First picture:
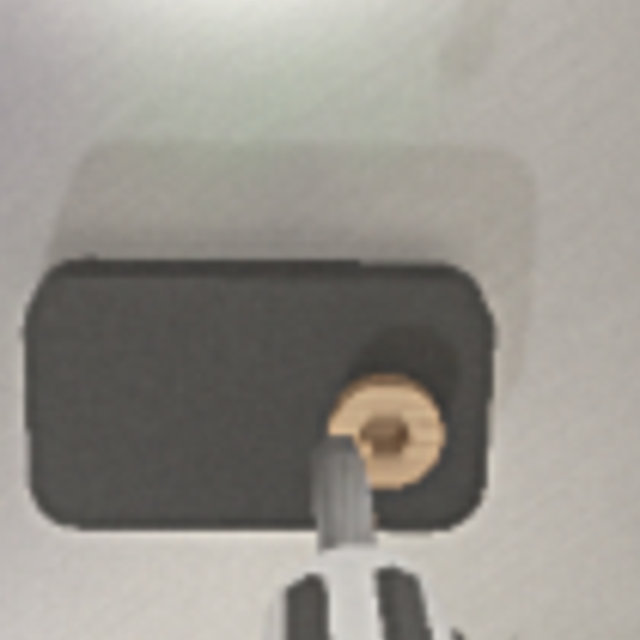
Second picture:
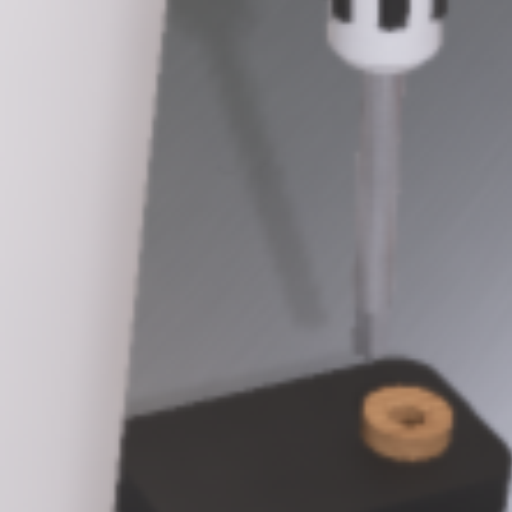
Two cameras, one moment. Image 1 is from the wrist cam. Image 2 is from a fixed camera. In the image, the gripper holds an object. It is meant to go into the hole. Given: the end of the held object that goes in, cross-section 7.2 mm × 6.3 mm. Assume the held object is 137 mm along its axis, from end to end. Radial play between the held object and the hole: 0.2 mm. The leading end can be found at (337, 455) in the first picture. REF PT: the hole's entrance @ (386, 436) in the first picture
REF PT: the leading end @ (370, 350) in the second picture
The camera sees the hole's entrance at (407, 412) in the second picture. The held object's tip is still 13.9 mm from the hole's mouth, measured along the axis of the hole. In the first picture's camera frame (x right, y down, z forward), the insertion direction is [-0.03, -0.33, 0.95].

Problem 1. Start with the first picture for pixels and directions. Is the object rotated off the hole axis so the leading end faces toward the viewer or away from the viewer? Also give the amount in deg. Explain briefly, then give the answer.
If it were straight, the object would be seen about 22° from end-on
It's seen about 17° from end-on
Its rear end leans 22 - 17 = 5° toward the viewer, so its leading end points away from the viewer
So: Away, 5°

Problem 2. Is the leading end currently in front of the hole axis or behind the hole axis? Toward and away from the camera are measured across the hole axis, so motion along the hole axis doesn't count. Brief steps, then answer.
The first picture: leading end at (337, 455), hole at (386, 436)
The second picture: leading end at (370, 350), hole at (407, 412)
Let g be the gap along the axis, d the offset away from the first picture's camera, and s the offset to the right in the first picture
s ≈ -7.3 mm
In the first picture it looks 1.1 mm out along the axis: 0.37 g + 0.93 d + 0.04 s = 1.1
In the second picture it looks 10.0 mm out along the axis: 0.82 g - 0.4 d + 0.41 s = 10.0
Solving: g = 13.9 mm, d = -4.0 mm
So: In front

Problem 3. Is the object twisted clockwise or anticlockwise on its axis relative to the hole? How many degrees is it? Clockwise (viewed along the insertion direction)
Can't tell exactly from this view: probably between 7° clockwise and 25° anticlockwise. I'd look again from closer, or from another side.

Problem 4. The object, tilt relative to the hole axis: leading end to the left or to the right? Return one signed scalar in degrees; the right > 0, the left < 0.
0
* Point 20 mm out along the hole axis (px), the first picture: (398, 489)
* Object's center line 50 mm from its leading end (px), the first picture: (352, 588)
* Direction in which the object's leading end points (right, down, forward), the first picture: [0.00, -0.25, 0.97]
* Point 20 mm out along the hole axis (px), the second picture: (419, 321)
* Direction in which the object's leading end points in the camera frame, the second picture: [0.00, 0.90, 0.43]
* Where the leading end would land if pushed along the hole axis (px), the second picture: (363, 413)
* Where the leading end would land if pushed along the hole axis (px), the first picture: (332, 419)
